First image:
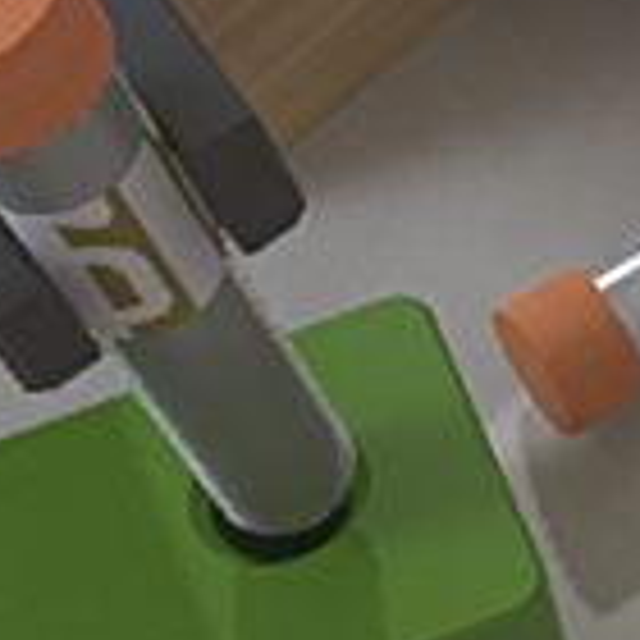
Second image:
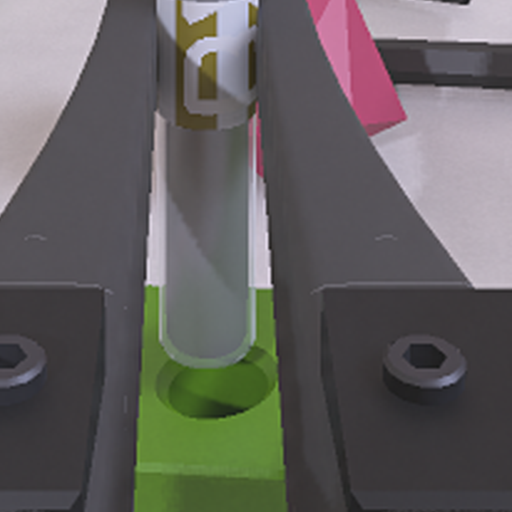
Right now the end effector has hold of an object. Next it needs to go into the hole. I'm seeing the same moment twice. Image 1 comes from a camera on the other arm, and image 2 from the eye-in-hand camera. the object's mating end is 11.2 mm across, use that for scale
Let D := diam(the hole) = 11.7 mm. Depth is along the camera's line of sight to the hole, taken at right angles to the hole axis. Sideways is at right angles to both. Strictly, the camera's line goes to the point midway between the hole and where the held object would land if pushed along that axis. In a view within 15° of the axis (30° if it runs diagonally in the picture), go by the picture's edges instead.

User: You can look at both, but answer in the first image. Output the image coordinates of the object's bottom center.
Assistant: (289, 476)
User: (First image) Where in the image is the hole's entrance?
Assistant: (279, 489)
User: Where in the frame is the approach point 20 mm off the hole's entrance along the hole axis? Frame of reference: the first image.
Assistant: (217, 342)
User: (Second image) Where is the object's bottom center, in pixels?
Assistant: (206, 342)
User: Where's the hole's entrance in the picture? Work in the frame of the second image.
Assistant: (216, 378)
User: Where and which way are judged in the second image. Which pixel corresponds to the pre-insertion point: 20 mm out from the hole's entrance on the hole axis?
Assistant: (195, 221)
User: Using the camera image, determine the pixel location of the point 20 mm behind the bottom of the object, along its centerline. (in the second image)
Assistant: (206, 184)
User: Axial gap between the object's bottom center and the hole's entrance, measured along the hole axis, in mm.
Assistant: 3 mm
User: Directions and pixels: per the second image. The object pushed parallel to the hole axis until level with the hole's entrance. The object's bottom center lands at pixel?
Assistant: (210, 368)
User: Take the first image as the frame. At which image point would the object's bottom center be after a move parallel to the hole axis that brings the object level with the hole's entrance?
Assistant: (299, 500)
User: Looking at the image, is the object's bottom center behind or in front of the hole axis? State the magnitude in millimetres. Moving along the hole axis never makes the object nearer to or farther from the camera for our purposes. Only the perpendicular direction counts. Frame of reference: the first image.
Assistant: 2 mm in front
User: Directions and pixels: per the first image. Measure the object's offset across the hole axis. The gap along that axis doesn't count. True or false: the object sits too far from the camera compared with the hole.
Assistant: False
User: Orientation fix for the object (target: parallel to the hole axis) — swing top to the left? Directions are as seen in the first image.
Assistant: no
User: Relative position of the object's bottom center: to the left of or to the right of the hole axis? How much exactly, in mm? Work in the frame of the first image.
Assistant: 1 mm right
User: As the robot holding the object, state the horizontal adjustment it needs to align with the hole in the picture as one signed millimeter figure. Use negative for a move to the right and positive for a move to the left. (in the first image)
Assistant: +1 mm
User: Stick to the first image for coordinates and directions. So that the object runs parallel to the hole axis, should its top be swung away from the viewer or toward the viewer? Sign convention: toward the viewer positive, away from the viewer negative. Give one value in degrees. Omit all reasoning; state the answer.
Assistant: -1
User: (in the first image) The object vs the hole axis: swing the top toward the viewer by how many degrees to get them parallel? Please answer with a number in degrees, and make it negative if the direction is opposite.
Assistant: -1
